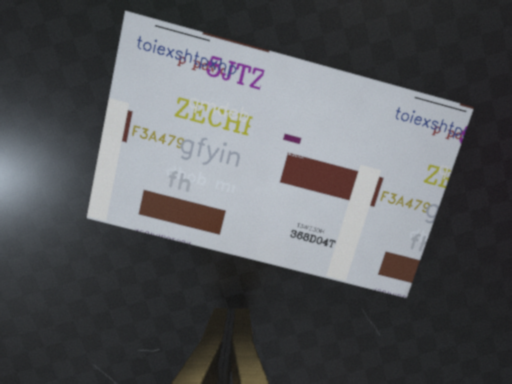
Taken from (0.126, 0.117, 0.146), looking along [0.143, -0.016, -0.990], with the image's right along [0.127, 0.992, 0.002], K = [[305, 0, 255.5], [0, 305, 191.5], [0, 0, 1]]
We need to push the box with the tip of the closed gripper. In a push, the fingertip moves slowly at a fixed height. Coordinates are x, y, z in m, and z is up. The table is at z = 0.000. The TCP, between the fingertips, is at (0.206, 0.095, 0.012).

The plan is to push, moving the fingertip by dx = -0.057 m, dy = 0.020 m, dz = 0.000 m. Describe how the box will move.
It slides along with almost no turn.
